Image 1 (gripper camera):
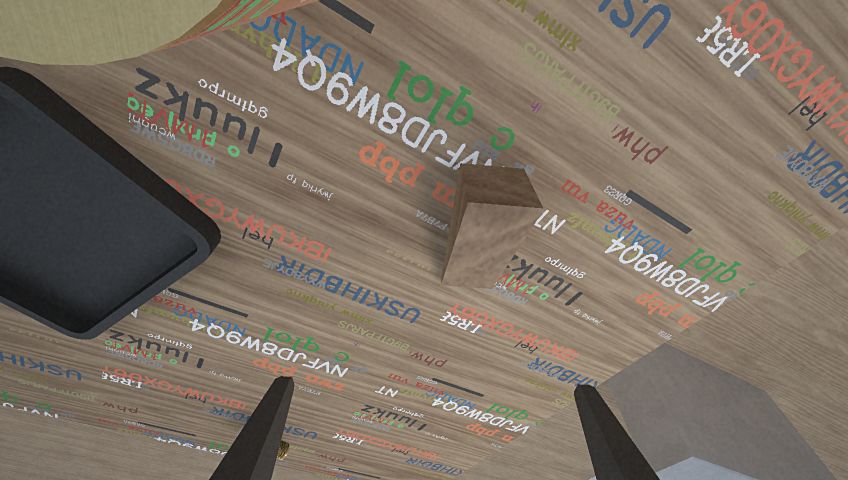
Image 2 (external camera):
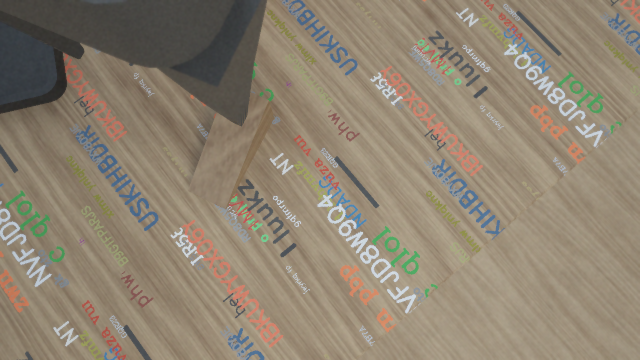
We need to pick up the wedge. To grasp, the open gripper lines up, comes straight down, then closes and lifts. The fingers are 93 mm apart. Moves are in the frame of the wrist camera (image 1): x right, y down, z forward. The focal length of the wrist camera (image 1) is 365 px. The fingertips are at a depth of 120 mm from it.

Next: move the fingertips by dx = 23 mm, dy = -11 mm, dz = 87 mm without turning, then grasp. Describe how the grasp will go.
The fingers miss it, and close on air.
